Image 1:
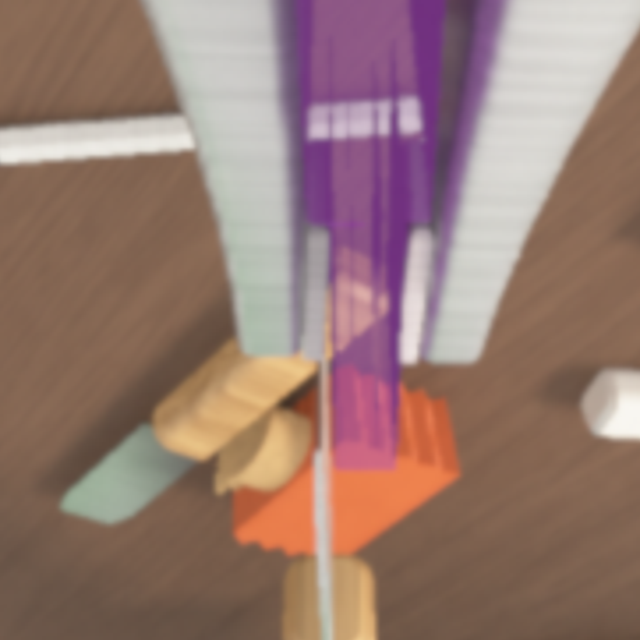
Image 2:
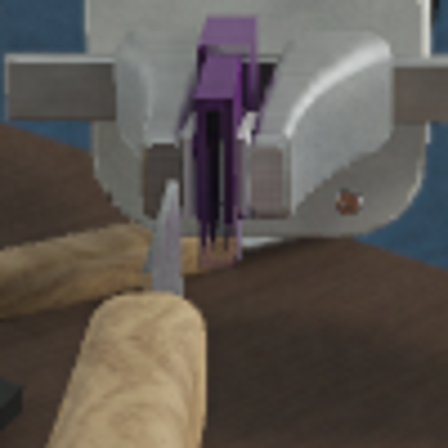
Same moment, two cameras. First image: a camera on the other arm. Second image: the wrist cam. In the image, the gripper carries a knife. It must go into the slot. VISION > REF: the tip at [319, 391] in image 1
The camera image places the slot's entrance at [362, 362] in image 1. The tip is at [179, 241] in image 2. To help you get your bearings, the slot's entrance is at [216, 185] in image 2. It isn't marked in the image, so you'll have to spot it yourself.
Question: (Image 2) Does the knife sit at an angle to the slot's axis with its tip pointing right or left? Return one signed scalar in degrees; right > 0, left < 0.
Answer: 0
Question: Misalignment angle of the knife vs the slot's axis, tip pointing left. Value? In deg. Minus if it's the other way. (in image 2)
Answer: 0
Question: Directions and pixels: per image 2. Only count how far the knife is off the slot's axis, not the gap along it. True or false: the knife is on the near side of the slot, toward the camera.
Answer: False
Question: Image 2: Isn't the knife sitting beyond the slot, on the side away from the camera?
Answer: Yes
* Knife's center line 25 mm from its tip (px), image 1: [324, 507]
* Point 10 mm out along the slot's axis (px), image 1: [362, 420]
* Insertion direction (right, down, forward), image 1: [-0.04, -0.72, -0.70]
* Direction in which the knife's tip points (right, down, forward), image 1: [-0.04, -0.72, -0.70]
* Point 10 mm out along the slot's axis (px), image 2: [212, 202]
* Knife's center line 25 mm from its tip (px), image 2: [166, 293]
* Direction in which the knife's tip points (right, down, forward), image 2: [-0.02, -0.34, 0.94]
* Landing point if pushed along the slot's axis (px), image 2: [184, 219]
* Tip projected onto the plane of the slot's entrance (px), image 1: [316, 324]
